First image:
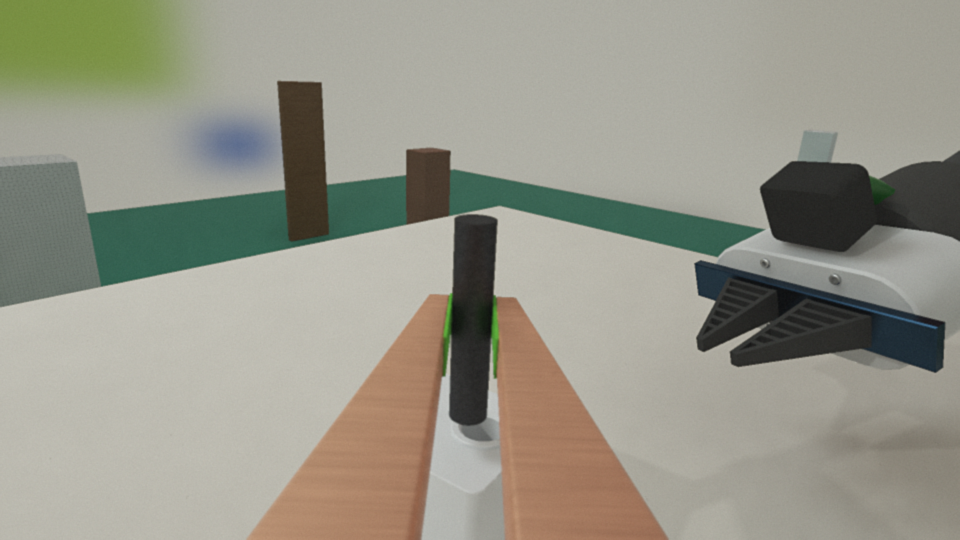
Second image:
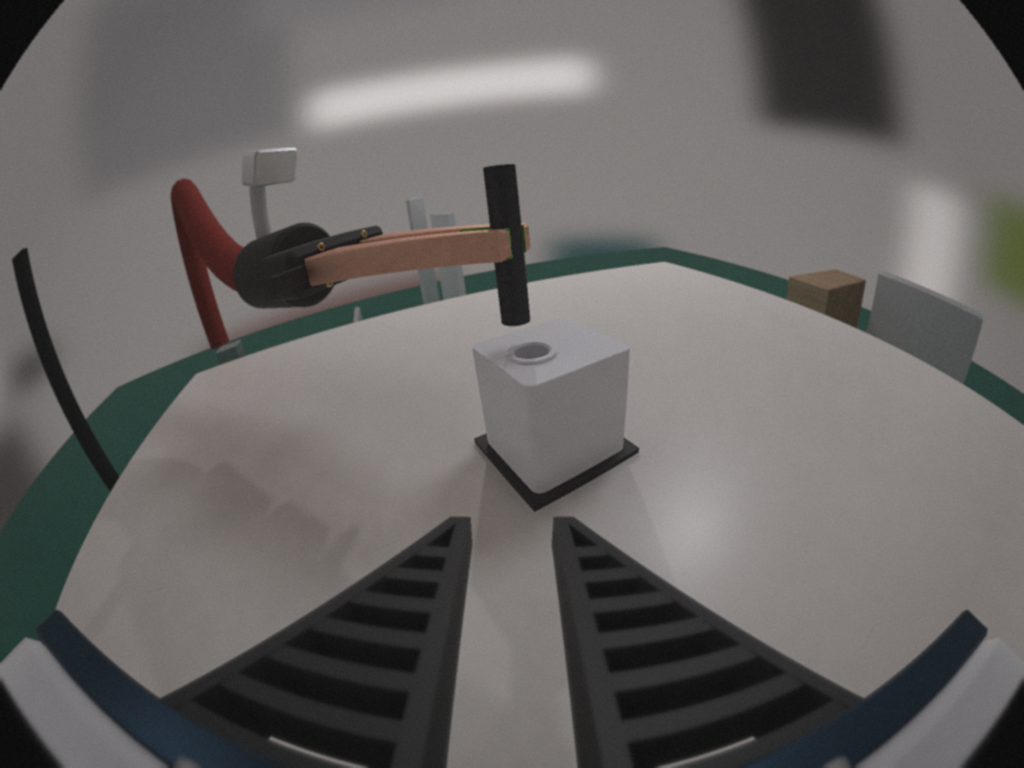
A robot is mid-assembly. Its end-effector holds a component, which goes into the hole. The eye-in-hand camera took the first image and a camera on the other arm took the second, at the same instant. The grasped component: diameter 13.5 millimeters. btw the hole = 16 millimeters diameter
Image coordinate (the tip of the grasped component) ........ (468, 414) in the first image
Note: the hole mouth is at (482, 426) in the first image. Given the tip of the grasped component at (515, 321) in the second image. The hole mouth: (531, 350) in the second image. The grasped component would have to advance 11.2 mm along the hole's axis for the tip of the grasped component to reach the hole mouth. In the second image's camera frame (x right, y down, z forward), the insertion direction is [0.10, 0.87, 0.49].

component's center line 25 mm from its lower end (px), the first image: (470, 350)
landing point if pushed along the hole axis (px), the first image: (466, 441)
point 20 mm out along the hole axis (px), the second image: (527, 307)
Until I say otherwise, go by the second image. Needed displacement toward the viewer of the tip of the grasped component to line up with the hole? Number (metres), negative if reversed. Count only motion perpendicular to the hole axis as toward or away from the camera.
0.0090
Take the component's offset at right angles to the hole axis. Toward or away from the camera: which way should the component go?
Toward the camera
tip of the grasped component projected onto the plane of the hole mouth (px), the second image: (518, 343)
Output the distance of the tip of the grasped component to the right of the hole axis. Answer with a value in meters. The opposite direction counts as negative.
-0.0058
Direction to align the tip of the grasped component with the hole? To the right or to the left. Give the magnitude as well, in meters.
0.0058 m right
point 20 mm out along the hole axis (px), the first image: (484, 379)
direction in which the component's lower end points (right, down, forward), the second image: [0.10, 0.87, 0.49]
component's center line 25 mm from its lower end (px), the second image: (510, 268)
